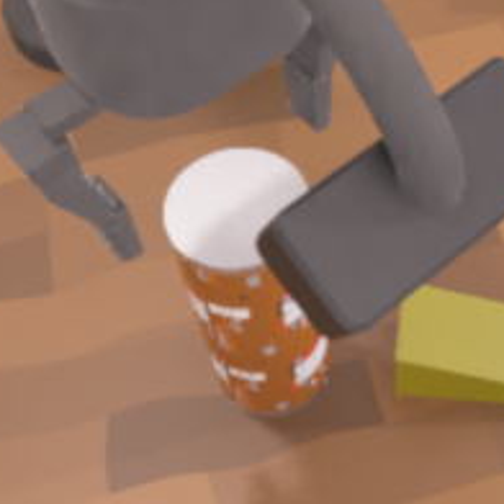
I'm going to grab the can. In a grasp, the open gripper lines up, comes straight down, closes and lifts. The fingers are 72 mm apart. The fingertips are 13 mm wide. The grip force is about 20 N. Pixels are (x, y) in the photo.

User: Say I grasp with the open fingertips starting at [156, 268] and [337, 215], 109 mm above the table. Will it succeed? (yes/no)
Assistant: yes
